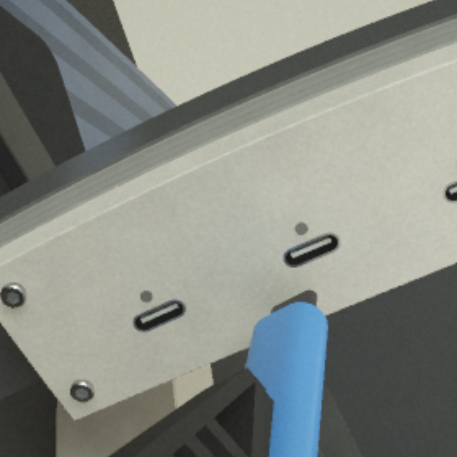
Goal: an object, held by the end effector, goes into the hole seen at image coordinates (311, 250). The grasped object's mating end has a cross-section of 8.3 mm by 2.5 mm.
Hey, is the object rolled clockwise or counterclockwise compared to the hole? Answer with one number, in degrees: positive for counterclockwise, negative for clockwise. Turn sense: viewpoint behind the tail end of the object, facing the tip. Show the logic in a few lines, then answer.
Across its tip, its midline runs from (272, 314) to (316, 292)
Matched to the hole, that would run from (270, 310) to (318, 295)
So it's rolled about 9° counterclockwise
Answer: 9

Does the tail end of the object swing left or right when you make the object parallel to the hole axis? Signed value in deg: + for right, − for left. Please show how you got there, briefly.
Tip at (294, 303)
30 mm back along its center line: (275, 428)
If it were straight, that would be at (316, 424)
The difference has a component of 41.4 px left
At about 7.85 px/mm, that's 41.4 / 7.85 = 5.3 mm
Its tail end leans asin(5.3 / 30) = 10° that way, so its tip points right
Answer: 10

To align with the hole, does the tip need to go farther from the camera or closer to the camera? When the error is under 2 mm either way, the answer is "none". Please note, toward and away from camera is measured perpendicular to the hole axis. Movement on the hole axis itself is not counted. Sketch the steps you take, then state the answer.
Tip at (294, 303), hole at (311, 250)
Gap along the axis ≈ 0.8 mm
Pushed straight in, it lands at (293, 300)
Its miss has a component of 45.9 px farther from the camera
Scale that way ≈ 5.53 px/mm
Offset = 45.9 / 5.53 = 8.3 mm
Answer: Closer

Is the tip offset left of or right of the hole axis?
Left
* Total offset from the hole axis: 9.4 mm
